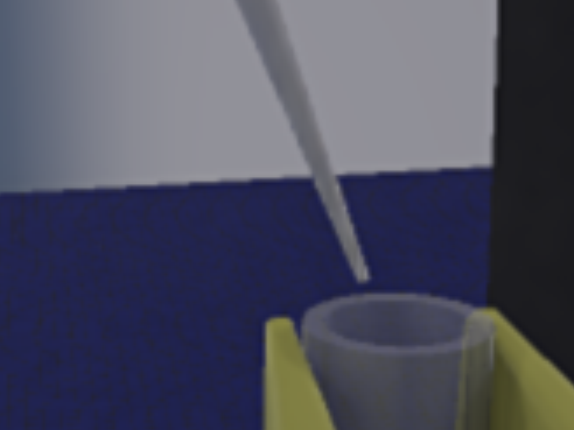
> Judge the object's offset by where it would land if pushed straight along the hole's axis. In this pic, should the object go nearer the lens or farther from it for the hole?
Nearer
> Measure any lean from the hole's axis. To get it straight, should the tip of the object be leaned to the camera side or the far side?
Lean it 11° to the camera side.
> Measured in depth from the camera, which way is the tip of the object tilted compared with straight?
Away from the camera
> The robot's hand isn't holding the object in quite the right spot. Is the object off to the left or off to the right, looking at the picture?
It's off to the left.
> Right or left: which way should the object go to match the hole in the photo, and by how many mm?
Right, 3 mm
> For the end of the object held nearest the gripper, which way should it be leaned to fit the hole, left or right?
right
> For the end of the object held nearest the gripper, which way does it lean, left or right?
left
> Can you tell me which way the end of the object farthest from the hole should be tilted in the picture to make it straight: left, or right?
Right
